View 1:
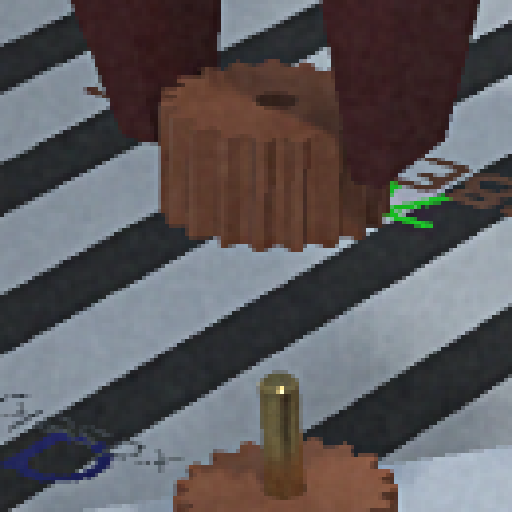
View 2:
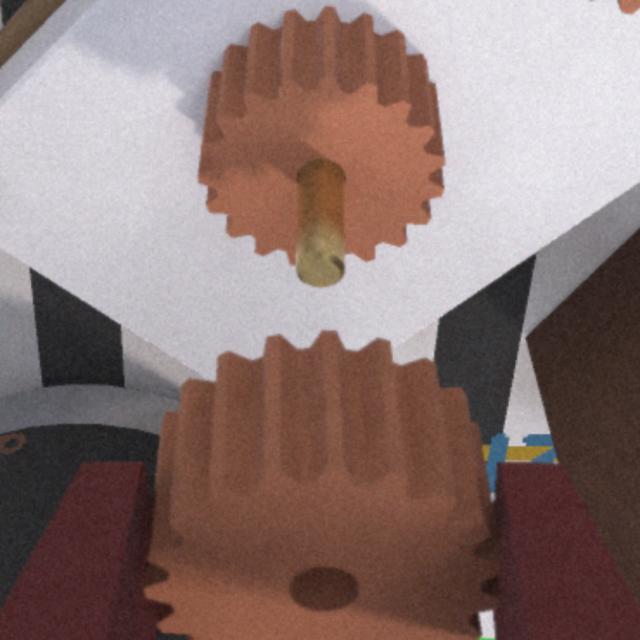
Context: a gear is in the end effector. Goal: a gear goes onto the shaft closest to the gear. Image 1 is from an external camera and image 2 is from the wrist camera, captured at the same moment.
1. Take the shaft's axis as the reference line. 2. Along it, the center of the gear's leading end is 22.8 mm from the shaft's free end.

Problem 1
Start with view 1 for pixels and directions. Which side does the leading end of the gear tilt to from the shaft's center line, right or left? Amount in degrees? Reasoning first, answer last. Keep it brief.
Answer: Leading end at (273, 208)
10 mm back along its center line: (275, 131)
If it were straight, that would be at (269, 132)
The difference has a component of 5.8 px right
At about 8.38 px/mm, that's 5.8 / 8.38 = 0.7 mm
Its rear end leans asin(0.7 / 10) = 4° that way, so its leading end points left
So: 4 degrees left

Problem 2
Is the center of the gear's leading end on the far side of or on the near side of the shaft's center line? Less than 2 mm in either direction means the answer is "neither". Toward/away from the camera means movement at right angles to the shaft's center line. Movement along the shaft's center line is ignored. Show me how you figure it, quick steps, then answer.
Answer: View 1: leading end at (273, 208), shaft at (278, 379)
View 2: leading end at (318, 449), shaft at (320, 273)
Let g be the gap along the axis, d the offset away from view 1's camera, and s the offset to the right in view 1
s ≈ 0.5 mm
In view 1 it looks 20.7 mm out along the axis: 0.89 g + 0.45 d = 20.7
In view 2 it looks 15.1 mm out along the axis: 0.69 g - 0.6 d - 0.4 s = 15.1
Solving: g = 22.9 mm, d = 0.8 mm
So: neither

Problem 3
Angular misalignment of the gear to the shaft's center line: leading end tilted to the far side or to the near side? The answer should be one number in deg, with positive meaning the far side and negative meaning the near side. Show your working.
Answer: Leading end at (273, 208)
10 mm back along its center line: (275, 131)
If it were straight, that would be at (269, 132)
The difference has a component of 1.4 px to the far side
At about 3.37 px/mm, that's 1.4 / 3.37 = 0.4 mm
Its rear end leans asin(0.4 / 10) = 2° that way, so its leading end points to the near side
So: -2
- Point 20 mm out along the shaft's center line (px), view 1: (270, 232)
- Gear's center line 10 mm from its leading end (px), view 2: (322, 546)
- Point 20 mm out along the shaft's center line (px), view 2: (319, 431)
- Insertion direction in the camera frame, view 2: [0.04, -0.60, 0.80]
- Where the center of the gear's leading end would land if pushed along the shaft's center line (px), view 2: (320, 266)
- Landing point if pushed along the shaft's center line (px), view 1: (282, 376)
